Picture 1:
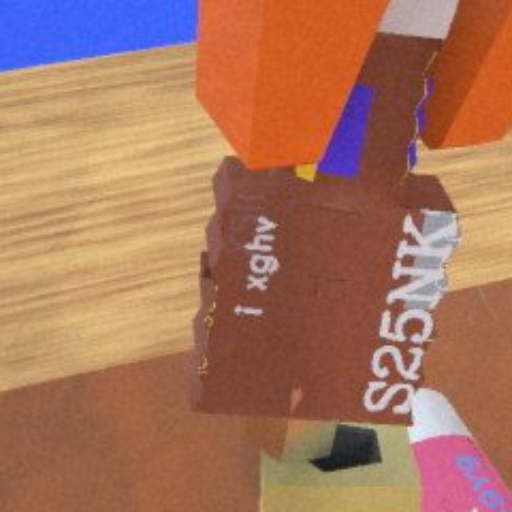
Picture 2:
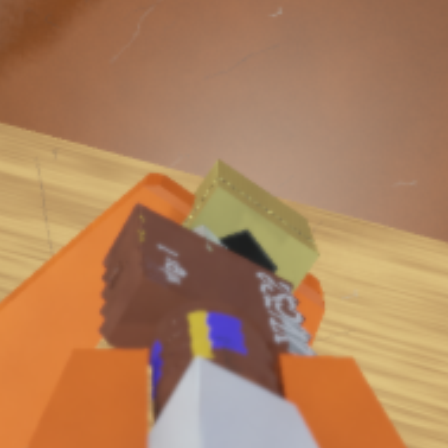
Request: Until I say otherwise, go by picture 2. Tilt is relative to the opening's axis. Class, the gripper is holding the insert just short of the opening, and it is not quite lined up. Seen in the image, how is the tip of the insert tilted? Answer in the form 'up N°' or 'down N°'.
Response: up 8°
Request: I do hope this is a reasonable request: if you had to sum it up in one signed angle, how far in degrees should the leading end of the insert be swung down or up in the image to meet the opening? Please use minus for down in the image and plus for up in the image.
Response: -8°
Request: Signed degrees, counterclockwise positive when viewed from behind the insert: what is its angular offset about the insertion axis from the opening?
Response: +5
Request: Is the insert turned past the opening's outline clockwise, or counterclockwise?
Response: counterclockwise
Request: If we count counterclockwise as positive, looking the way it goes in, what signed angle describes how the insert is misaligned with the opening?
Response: 5°
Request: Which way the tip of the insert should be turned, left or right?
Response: It should be turned to the right.
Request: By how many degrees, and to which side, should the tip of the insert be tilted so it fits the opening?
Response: 4° to the right
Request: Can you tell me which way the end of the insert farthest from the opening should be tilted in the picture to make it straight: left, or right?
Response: Left
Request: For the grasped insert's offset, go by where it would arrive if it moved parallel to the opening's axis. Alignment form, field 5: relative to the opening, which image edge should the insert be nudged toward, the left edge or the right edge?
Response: Right edge
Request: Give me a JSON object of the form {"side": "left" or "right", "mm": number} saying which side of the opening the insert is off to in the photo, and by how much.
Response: {"side": "left", "mm": 4.4}
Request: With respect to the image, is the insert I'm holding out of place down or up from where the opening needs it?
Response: up
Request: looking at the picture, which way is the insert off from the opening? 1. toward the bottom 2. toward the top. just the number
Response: 2
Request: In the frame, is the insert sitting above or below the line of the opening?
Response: Above
